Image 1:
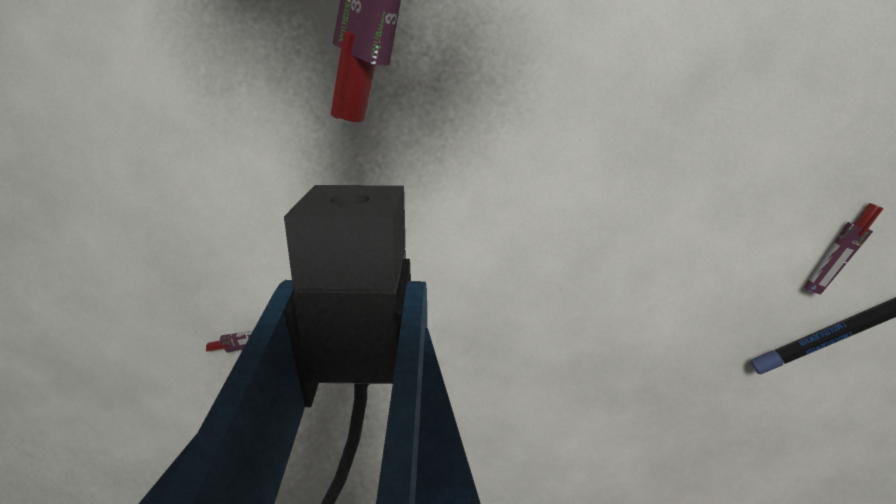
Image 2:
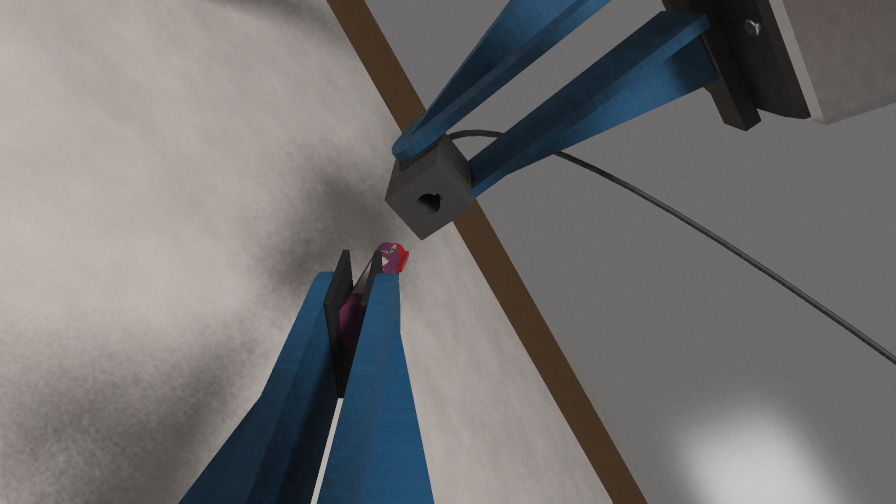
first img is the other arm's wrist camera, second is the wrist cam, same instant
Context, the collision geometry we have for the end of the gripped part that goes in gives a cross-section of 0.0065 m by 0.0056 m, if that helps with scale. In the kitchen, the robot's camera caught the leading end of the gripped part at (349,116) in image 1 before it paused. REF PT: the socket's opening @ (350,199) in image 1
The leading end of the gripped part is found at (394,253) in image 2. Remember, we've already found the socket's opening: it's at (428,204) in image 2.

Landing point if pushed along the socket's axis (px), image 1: (353,181)
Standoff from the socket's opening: 12 mm
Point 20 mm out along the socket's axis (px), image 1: (340,69)
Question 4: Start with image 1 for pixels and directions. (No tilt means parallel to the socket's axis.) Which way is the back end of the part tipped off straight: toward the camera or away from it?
The back end is tipped toward the camera.
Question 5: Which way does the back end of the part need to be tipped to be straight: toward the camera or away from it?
The back end needs to be tipped away from the camera.
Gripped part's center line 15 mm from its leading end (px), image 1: (365,27)
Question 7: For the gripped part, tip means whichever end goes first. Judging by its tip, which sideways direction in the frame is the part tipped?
Left
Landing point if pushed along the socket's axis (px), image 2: (399,230)
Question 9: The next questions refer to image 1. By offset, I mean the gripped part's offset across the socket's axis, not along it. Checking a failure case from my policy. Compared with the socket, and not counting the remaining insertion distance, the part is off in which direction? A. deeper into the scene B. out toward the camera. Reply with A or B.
A
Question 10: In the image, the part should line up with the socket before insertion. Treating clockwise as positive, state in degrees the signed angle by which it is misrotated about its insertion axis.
+38°
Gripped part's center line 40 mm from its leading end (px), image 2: (360,311)
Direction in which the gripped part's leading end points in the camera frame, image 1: [-0.28, 0.81, 0.51]
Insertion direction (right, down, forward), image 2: [0.02, -0.55, 0.83]
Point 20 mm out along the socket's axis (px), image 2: (424,243)
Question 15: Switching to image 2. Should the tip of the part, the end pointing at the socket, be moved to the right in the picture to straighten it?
No
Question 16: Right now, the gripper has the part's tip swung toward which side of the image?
Right
